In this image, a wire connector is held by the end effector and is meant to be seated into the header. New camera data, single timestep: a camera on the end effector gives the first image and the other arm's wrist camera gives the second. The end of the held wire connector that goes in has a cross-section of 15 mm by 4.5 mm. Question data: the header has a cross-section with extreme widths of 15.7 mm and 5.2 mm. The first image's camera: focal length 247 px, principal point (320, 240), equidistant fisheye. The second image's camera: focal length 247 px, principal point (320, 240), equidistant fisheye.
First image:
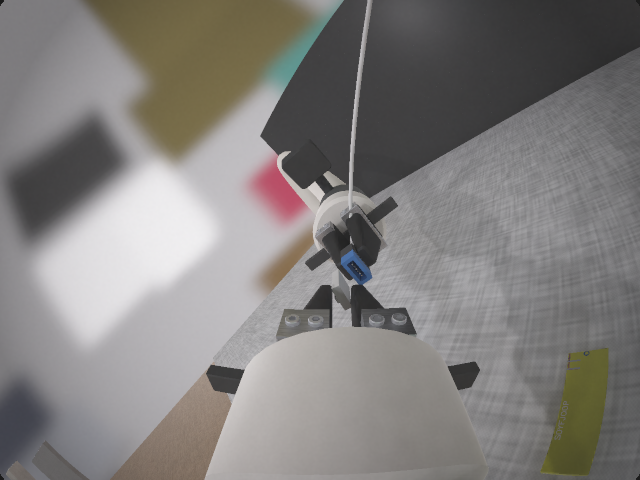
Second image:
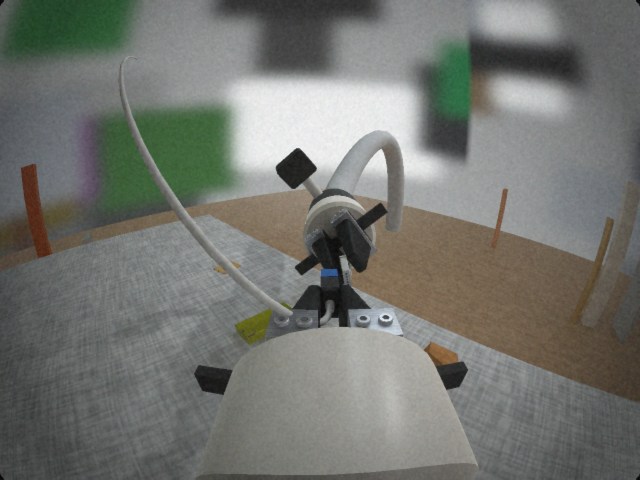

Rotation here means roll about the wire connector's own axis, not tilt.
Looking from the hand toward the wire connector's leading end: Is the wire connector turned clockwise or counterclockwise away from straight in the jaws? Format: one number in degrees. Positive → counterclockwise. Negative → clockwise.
28
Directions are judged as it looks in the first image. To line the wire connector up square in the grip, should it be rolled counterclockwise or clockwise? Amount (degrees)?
clockwise, 28°
